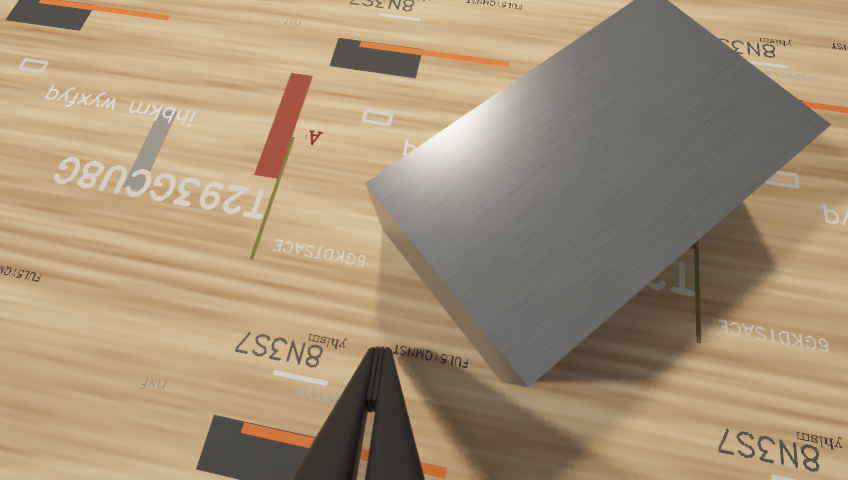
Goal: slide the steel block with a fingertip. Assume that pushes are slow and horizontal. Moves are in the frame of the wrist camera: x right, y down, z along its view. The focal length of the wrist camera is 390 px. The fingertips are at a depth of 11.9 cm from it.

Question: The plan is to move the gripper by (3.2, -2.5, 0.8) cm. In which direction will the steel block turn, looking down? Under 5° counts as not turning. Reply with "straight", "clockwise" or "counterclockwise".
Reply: straight

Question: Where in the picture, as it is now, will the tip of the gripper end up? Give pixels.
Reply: (483, 267)

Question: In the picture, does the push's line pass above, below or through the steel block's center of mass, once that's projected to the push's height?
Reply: Through it
